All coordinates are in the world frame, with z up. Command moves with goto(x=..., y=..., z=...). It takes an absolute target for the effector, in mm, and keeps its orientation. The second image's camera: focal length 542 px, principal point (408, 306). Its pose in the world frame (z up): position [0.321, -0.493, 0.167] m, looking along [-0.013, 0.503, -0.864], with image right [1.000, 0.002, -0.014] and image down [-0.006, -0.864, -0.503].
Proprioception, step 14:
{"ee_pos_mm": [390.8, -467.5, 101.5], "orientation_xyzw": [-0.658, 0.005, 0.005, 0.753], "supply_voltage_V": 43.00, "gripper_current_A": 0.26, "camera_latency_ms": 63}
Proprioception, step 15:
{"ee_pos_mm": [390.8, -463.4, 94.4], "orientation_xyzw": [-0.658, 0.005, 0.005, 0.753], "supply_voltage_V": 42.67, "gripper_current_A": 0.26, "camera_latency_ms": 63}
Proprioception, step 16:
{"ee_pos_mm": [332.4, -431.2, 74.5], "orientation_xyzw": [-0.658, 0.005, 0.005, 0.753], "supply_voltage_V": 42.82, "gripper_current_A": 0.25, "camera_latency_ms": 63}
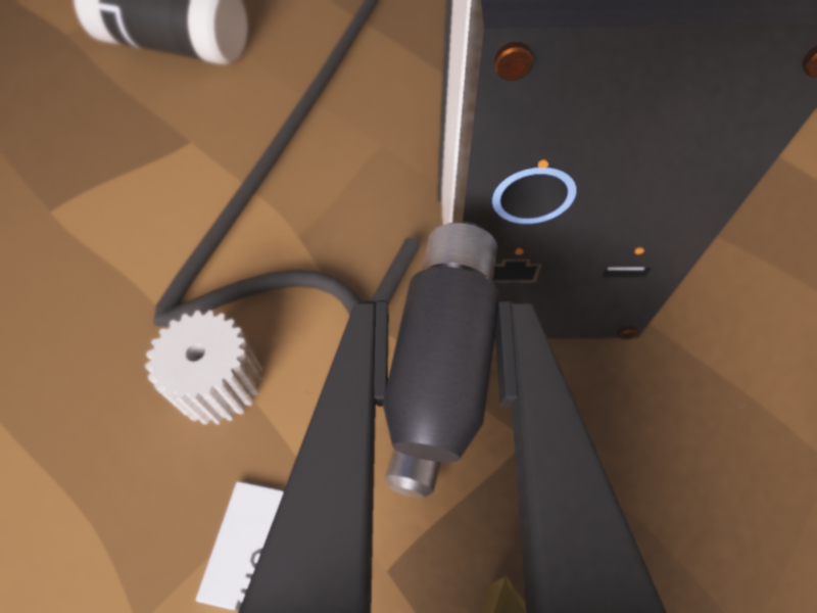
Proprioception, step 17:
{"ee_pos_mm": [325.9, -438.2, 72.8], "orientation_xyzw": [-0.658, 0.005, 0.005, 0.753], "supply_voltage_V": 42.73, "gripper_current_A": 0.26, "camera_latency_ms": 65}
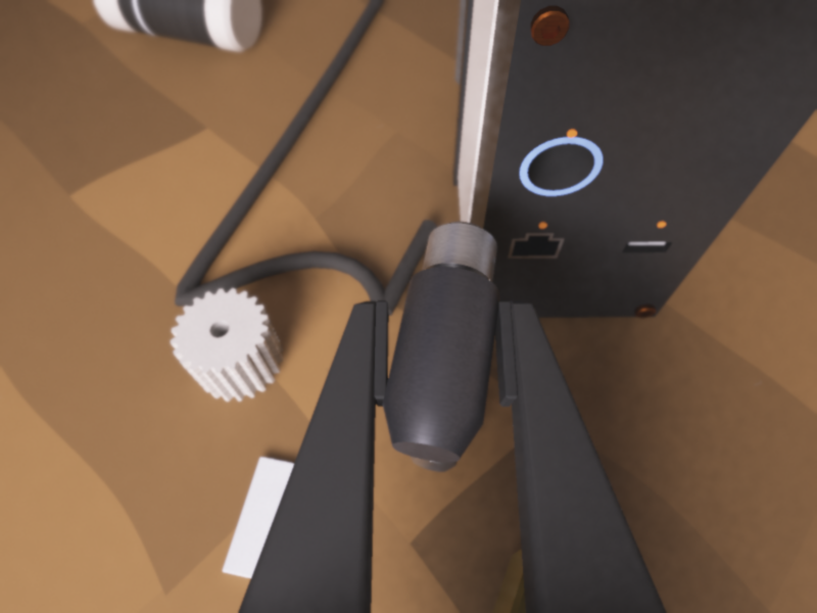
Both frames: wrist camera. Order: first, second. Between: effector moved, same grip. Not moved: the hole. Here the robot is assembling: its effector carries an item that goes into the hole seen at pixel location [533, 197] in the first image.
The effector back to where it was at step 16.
goto(x=332.4, y=-431.2, z=74.5)
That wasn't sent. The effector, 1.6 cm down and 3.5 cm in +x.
goto(x=360.9, y=-438.2, z=56.8)
